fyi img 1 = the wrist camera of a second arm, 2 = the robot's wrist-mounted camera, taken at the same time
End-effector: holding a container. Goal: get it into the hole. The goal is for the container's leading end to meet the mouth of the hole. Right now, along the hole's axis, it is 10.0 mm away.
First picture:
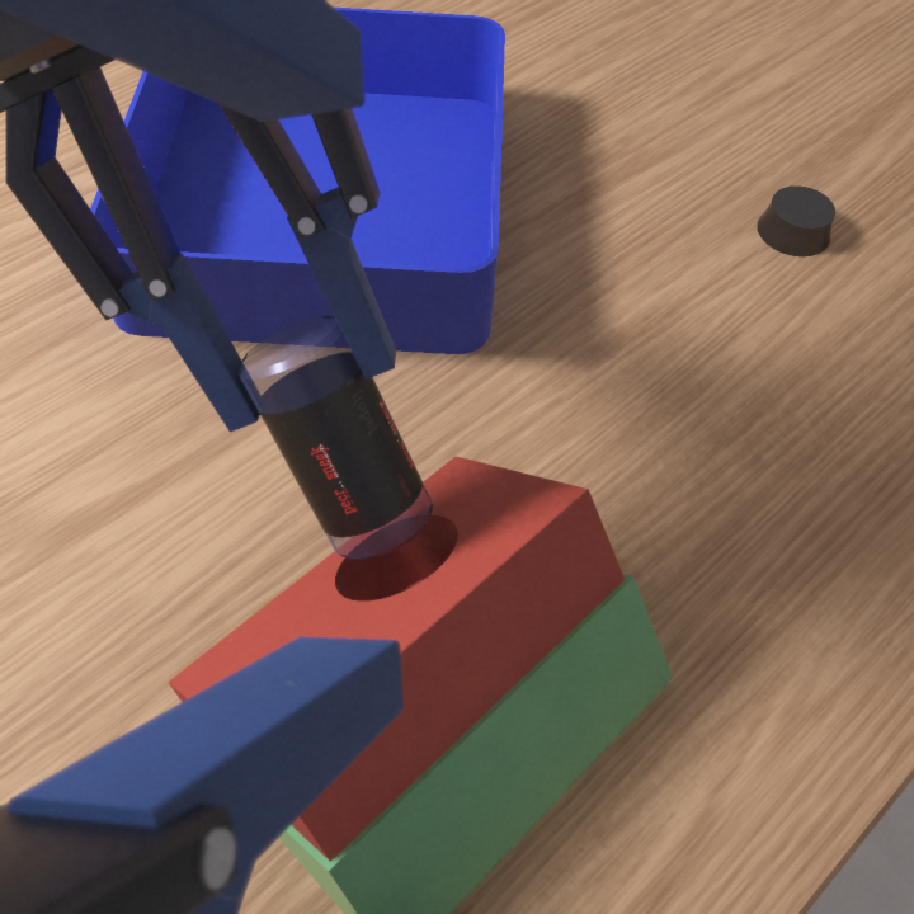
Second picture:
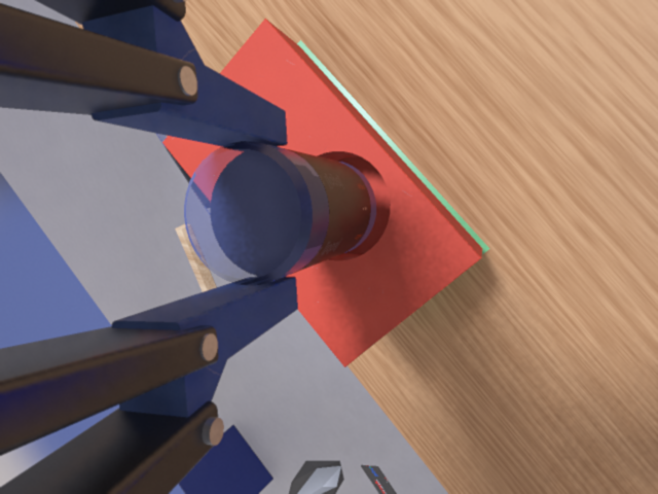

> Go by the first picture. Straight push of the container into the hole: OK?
Yes. It's lined up and straight, so push it straight in.
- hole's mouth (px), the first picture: (395, 556)
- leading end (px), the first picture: (385, 528)
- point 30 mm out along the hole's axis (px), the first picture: (356, 481)
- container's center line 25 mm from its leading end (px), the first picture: (352, 465)
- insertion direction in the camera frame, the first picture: [0.38, 0.82, 0.44]
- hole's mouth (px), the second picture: (336, 206)
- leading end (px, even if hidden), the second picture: (332, 208)
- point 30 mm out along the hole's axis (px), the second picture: (309, 207)
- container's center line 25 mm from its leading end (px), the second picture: (308, 209)
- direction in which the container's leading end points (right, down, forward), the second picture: [0.32, -0.10, 0.94]
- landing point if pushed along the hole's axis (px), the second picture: (340, 207)
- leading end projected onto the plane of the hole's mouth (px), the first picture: (397, 552)
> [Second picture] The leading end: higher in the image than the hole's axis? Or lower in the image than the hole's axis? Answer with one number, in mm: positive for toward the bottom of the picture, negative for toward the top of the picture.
0.5
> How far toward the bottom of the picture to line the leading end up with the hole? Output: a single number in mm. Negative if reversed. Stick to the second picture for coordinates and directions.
-0.5
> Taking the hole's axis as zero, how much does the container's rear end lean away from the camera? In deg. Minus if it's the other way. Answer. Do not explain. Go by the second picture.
0
